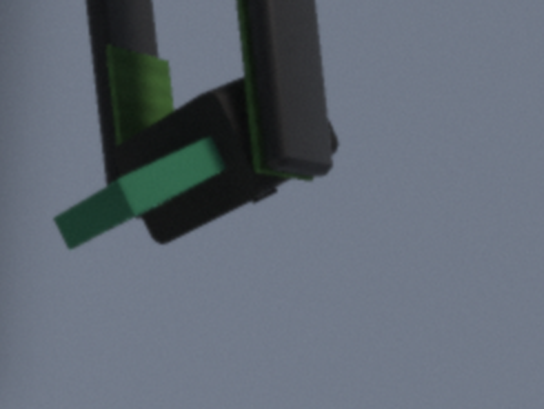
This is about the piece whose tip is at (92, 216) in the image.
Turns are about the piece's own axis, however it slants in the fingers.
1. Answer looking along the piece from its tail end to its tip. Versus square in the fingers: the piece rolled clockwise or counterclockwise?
Clockwise
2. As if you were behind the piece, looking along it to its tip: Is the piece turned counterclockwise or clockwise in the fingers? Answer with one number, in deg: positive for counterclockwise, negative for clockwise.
-10
